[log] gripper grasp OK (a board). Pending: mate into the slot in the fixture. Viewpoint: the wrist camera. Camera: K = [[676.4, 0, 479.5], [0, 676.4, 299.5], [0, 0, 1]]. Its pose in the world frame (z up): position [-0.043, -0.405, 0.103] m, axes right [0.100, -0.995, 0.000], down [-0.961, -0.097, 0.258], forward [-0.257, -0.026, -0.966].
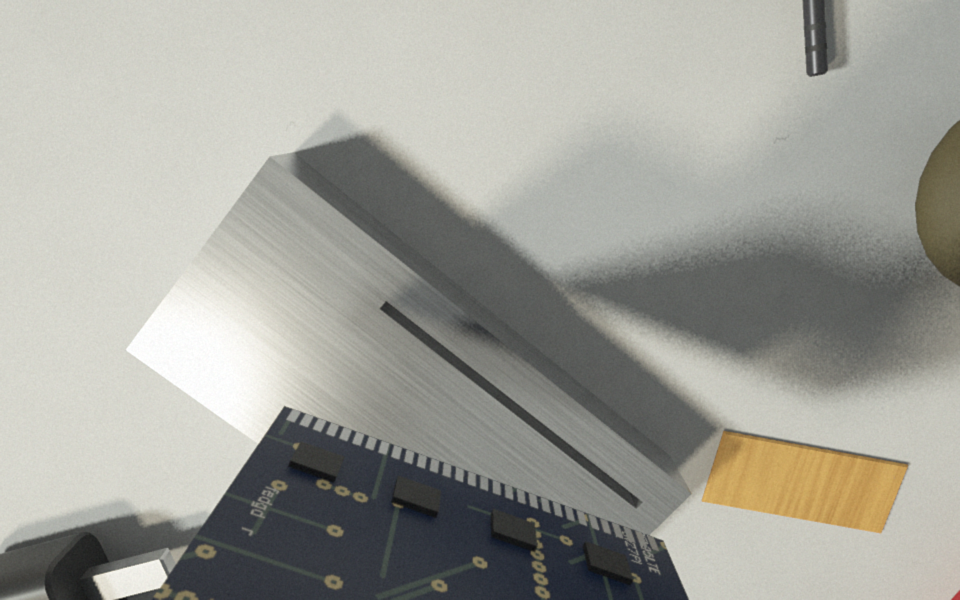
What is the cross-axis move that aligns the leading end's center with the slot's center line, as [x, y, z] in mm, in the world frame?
[2.1, -7.0, 0.0]
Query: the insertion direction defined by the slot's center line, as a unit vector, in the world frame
[0.00, 0.00, -1.00]
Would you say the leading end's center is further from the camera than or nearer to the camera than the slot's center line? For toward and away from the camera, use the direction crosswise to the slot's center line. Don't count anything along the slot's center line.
Further
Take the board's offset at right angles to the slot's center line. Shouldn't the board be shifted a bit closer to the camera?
Yes
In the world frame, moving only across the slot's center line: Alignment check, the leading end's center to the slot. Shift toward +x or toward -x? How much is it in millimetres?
+x, 2.1 mm
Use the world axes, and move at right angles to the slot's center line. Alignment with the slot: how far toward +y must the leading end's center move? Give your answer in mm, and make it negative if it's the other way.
-7.0
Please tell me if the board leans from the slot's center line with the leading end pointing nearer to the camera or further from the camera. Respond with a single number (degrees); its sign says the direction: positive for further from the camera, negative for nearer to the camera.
0
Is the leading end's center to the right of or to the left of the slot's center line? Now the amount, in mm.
Left, 7.2 mm
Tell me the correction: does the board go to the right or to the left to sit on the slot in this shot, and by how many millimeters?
To the right, 7.2 millimeters
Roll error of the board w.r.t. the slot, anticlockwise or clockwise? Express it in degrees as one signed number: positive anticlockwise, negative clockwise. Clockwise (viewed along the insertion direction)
+18
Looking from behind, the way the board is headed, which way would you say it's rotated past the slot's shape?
Counterclockwise.
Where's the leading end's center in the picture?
[477, 478]
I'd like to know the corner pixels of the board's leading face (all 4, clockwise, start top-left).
[291, 407], [657, 537], [652, 545], [288, 416]
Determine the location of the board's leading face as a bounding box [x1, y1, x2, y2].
[288, 407, 657, 545]
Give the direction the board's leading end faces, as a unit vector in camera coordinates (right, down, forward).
[0.00, -0.26, 0.97]
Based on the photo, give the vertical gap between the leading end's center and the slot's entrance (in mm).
22.6 mm
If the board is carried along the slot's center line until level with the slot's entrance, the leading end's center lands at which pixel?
[477, 416]
